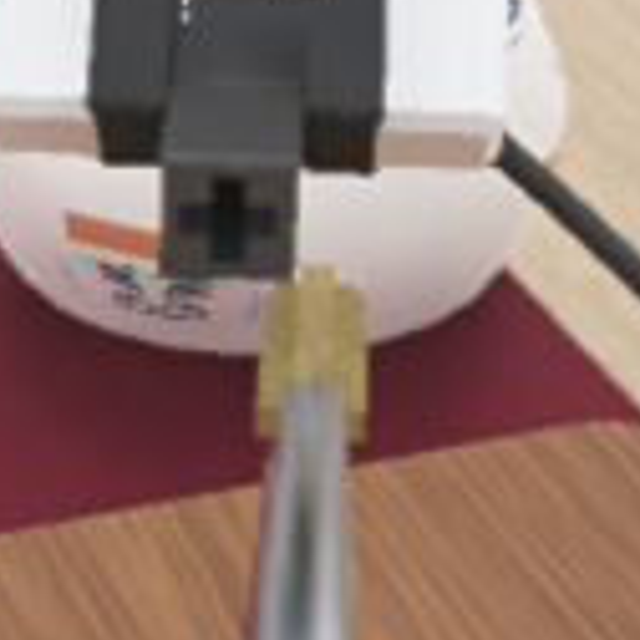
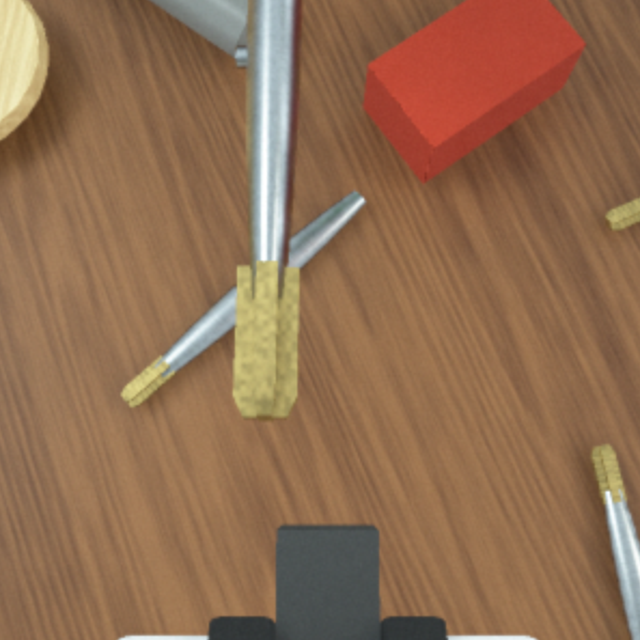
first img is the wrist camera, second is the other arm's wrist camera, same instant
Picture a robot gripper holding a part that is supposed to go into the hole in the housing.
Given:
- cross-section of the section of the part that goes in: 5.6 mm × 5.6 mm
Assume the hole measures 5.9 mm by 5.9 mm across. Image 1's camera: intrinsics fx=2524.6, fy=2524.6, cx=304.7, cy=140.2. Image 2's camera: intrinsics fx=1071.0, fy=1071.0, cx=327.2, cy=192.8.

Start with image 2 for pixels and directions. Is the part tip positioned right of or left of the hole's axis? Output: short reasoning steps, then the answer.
Tip at (265,418), hole at (327,524)
Gap along the axis ≈ 8.9 mm
Pushed straight in, it lands at (263,524)
Its miss has a component of 64.4 px left
Scale that way ≈ 11.68 px/mm
Offset = 64.4 / 11.68 = 5.5 mm
Final answer: Left

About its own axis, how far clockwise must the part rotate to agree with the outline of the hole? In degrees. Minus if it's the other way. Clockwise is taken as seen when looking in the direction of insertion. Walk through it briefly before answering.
Across its tip, its midline runs from (243,418) to (286,418)
Matched to the hole, that would run from (243,418) to (286,418)
So it's rolled about 0°
Final answer: 0

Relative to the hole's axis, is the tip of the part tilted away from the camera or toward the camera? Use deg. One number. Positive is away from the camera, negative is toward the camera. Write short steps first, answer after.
If it were straight, the part would be seen about 95° from end-on
It's seen about 98° from end-on
Its rear end leans 98 - 95 = 3° away from the camera, so its tip points toward the camera
Final answer: -3

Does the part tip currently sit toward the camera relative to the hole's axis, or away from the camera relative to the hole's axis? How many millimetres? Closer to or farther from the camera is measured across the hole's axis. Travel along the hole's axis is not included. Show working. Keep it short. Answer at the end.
Image 2: tip at (265,418), hole at (327,524)
Image 1: tip at (316,292), hole at (227,220)
Let g be the gap along the axis, d the offset away from image 2's camera, and s the offset to the right in image 2
s ≈ -5.5 mm
In image 2 it looks 8.9 mm out along the axis: 1.0 g = 8.9
In image 1 it looks 3.5 mm out along the axis: 0.43 g + 0.9 d + 0.1 s = 3.5
Solving: g = 8.9 mm, d = 0.2 mm
Final answer: Away, 0.2 mm

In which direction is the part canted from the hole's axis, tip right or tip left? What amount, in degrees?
0°
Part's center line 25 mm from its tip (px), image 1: (304,554)
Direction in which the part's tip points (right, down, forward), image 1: [0.03, -0.45, 0.89]
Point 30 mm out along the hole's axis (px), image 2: (327,189)
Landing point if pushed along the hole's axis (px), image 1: (319,225)
